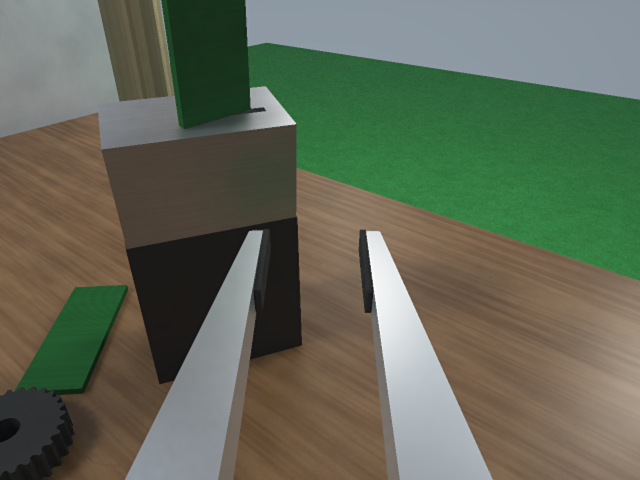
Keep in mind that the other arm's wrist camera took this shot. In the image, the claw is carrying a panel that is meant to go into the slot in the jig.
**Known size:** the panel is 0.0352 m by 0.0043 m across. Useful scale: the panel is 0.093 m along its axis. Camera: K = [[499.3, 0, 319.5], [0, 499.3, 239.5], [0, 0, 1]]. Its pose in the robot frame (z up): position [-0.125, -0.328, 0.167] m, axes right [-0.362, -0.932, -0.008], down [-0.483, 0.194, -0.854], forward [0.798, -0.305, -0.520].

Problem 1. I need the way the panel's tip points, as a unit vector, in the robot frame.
[0.10, 0.01, -0.99]

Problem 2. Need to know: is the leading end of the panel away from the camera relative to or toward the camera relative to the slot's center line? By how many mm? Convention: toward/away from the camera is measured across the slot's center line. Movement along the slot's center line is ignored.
toward, 4.9 mm

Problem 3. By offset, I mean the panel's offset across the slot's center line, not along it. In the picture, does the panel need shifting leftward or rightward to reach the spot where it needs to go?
It needs shifting rightward.

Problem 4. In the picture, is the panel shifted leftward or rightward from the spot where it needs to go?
It's shifted leftward.

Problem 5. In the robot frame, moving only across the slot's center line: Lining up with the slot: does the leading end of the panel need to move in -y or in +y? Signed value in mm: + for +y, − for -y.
-6.0

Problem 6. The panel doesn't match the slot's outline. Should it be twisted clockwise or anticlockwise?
clockwise

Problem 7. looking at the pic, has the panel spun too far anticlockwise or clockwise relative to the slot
anticlockwise

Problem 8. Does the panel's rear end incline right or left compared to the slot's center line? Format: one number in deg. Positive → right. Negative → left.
0

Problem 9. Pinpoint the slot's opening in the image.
(227, 113)

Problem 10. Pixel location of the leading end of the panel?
(216, 117)

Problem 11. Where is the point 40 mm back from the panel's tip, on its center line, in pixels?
(207, 24)

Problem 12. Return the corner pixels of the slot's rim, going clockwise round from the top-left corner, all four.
(187, 116), (263, 107), (266, 111), (189, 120)

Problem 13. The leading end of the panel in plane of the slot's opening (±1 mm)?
yes

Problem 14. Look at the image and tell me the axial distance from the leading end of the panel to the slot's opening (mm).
0.3 mm

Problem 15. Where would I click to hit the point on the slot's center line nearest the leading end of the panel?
(227, 112)

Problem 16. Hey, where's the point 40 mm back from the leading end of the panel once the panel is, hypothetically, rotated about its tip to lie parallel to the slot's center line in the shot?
(206, 24)

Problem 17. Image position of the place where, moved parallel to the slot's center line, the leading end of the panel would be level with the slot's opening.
(216, 118)
